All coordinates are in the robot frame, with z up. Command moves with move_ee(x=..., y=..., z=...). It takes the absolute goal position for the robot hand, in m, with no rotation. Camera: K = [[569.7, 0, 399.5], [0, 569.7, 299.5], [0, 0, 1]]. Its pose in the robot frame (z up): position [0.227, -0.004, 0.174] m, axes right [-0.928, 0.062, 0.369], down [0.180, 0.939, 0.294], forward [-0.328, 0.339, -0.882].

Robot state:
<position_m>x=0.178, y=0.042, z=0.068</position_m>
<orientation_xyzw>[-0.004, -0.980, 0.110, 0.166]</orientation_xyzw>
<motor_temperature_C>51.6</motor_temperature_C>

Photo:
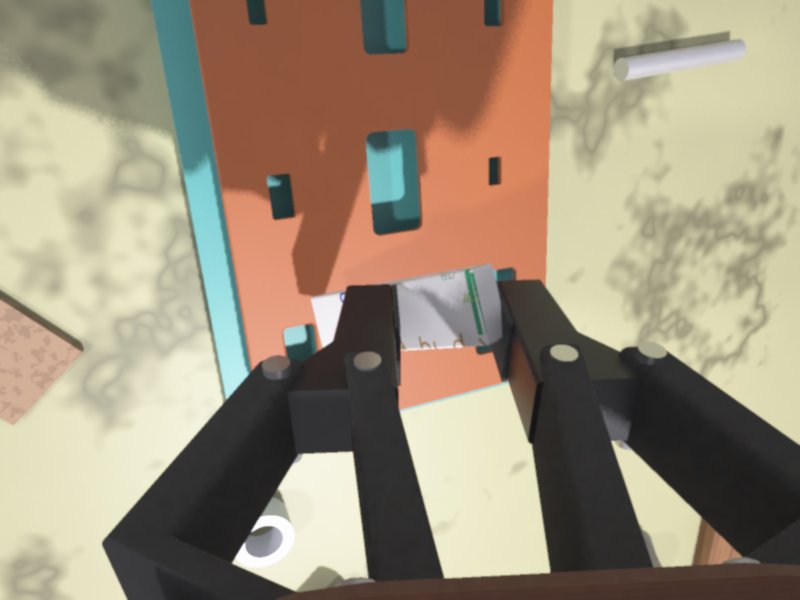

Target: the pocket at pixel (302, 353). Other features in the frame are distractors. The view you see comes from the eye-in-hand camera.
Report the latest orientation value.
[-0.004, -0.980, 0.110, 0.166]
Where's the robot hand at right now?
x=0.178, y=0.042, z=0.068
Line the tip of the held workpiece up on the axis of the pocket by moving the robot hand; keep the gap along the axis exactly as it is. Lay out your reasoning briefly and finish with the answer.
Now at x=0.178, y=0.042, z=0.068
Move by x=0.005, y=0.013, z=0.000
x: 0.178 + 0.005 = 0.183
y: 0.042 + 0.013 = 0.055
z: 0.068 + 0.000 = 0.068
So: move_ee(x=0.183, y=0.055, z=0.068)
